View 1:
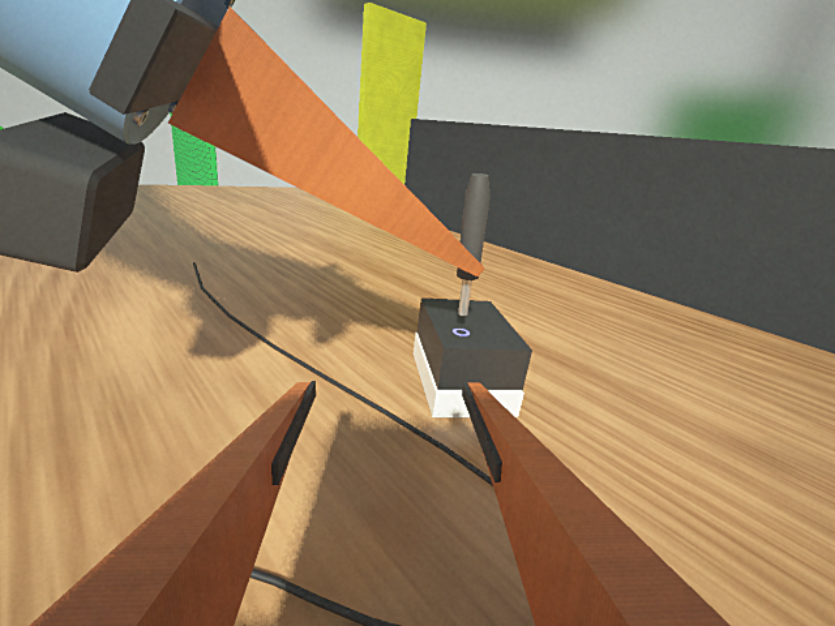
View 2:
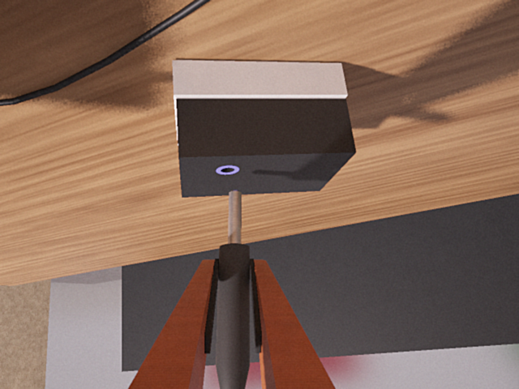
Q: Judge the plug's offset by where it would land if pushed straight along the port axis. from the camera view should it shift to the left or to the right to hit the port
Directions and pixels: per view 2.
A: to the left
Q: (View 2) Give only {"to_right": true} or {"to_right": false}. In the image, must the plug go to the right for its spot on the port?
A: {"to_right": false}
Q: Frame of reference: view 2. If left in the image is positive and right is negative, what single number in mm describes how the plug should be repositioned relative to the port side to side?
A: +1.8 mm
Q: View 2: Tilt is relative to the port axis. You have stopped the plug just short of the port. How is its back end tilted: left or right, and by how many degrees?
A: Left, 6°
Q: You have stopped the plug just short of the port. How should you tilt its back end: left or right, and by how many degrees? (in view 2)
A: Right, 6°
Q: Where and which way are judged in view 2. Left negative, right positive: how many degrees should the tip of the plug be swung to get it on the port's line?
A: -6°
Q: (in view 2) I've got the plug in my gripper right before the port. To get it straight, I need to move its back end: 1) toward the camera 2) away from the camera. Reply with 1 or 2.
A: 2
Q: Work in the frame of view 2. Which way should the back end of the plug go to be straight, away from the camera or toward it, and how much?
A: Away from the camera, 5 degrees.
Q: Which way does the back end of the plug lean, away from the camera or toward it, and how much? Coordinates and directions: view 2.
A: Toward the camera, 5 degrees.
